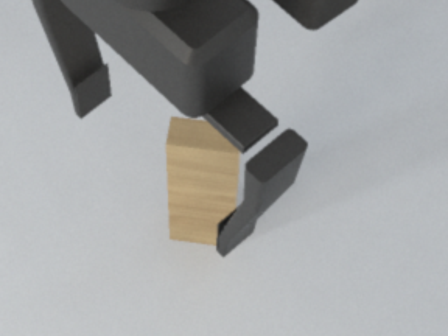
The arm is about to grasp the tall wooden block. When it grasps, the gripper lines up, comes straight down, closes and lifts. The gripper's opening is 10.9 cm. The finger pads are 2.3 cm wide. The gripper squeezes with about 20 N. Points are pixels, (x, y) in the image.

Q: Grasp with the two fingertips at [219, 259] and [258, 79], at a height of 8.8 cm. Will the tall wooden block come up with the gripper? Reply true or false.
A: true
